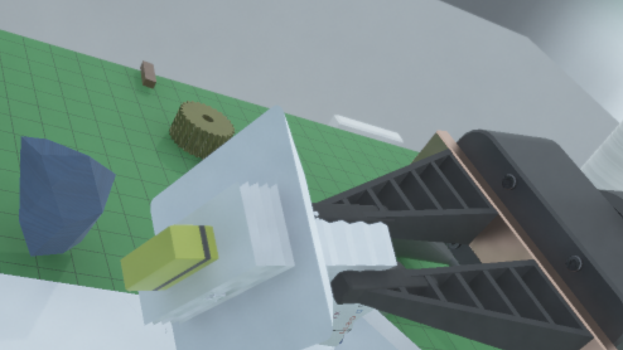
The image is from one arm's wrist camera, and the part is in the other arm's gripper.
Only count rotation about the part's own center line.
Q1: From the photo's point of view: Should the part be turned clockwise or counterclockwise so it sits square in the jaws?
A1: counterclockwise
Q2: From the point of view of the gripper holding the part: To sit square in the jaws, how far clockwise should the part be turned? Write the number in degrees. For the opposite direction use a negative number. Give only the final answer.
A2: +22
